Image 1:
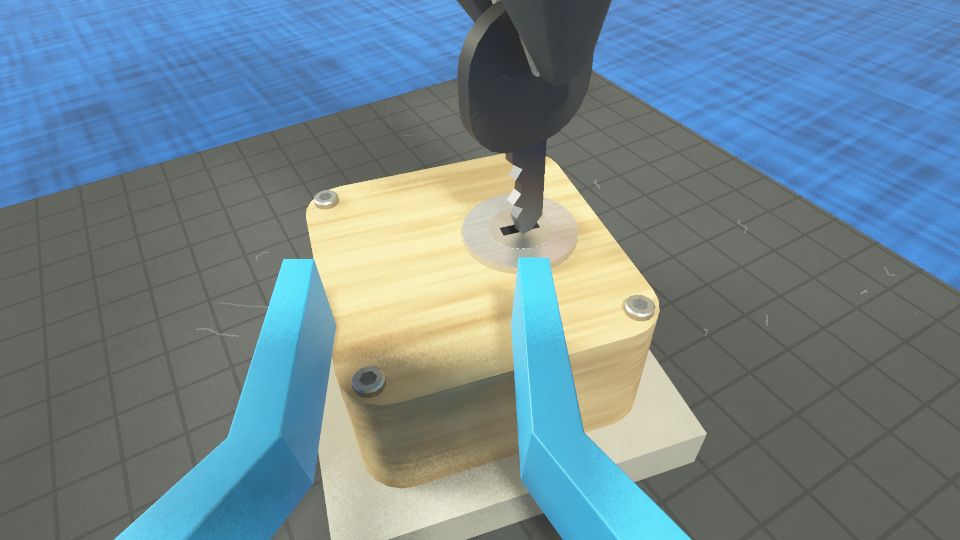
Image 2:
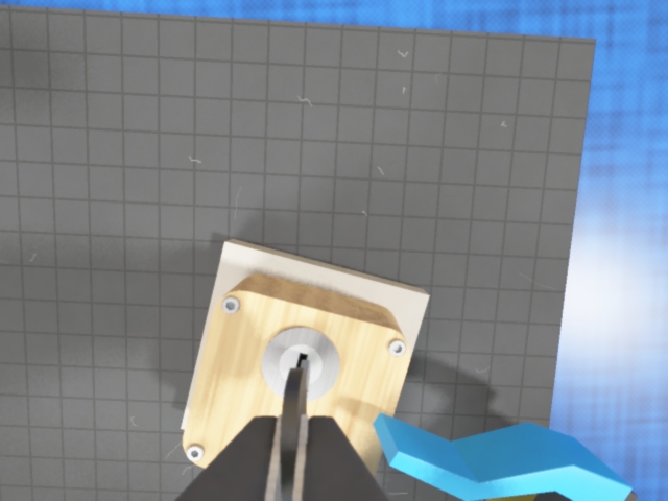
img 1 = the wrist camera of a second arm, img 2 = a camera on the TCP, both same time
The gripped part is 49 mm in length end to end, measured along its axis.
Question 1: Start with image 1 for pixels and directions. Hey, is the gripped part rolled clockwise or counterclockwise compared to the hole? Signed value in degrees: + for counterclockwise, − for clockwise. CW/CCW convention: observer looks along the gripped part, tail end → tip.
+15
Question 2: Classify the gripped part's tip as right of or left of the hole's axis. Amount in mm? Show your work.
Tip at (523, 229), hole at (519, 227)
Gap along the axis ≈ 1.2 mm
Pushed straight in, it lands at (523, 233)
Its miss has a component of 3.7 px right
Scale that way ≈ 4.52 px/mm
Offset = 3.7 / 4.52 = 0.8 mm
Answer: 0.8 mm right
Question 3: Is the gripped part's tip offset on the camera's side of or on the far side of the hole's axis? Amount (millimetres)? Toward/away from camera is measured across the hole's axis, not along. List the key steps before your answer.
Image 1: tip at (523, 229), hole at (519, 227)
Image 2: tip at (306, 368), hole at (300, 365)
Let g be the gap along the axis, d the offset away from image 1's camera, and s the offset to the right in image 1
s ≈ 0.8 mm
In image 1 it looks -0.3 mm out along the axis: 0.77 g + 0.64 d = -0.3
In image 2 it looks 2.1 mm across the axis (right is positive): -0.91 d + 0.42 s = 2.1
Solving: g = 1.2 mm, d = -1.9 mm
Answer: 1.9 mm to the camera's side
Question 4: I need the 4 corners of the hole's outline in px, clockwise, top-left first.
(499, 228), (535, 219), (540, 227), (503, 236)
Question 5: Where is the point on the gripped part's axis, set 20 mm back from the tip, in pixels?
(525, 150)
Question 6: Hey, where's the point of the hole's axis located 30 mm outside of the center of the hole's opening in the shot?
(523, 104)
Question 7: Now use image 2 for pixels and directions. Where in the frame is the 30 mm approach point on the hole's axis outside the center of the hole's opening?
(290, 413)
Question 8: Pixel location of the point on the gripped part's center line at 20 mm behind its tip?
(301, 398)
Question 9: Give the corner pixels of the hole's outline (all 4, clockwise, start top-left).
(299, 352), (308, 354), (301, 378), (293, 376)
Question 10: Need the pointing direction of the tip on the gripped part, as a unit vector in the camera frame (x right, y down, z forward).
[-0.01, -0.13, 0.99]
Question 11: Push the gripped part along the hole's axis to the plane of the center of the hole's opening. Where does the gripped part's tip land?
(306, 367)
